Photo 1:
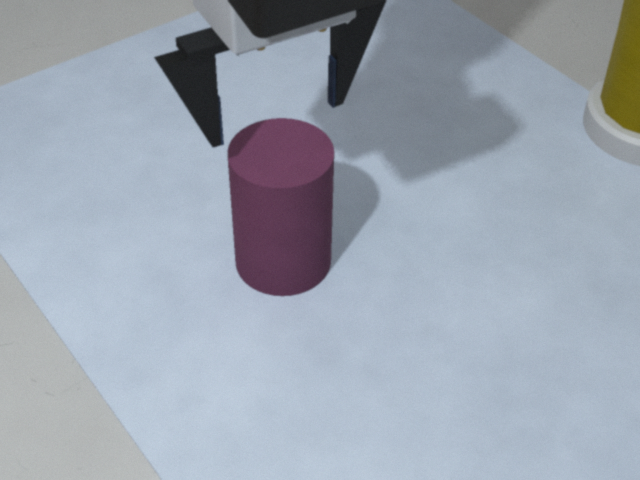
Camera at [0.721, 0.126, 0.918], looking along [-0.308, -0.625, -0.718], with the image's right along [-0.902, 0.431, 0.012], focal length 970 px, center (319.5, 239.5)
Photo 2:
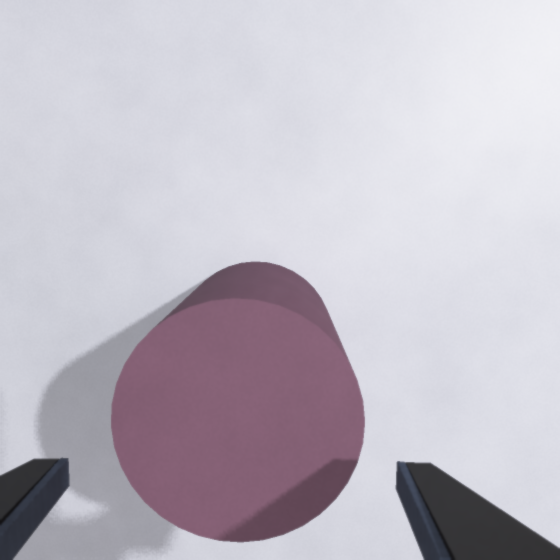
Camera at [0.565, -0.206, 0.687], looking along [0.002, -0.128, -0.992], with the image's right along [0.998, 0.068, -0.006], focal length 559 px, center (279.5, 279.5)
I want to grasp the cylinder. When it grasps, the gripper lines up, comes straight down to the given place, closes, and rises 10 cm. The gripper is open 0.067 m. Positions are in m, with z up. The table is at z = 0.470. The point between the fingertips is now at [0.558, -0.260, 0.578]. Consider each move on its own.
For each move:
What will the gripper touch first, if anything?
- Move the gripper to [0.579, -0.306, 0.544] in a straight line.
Nothing
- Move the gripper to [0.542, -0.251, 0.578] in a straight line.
Nothing
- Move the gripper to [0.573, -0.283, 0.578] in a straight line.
Nothing
